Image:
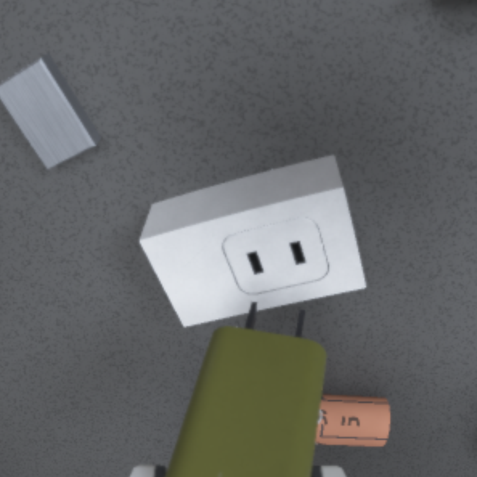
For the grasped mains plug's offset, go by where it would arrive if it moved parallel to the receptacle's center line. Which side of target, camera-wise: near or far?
Far.
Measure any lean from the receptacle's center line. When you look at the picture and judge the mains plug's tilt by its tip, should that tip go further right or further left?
The tip should go further left.
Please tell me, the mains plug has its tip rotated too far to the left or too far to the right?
Too far to the right.
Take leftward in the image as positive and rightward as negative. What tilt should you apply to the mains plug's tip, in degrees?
9°
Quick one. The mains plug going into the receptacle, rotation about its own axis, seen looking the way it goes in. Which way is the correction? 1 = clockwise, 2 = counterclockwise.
2
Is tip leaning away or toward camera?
toward
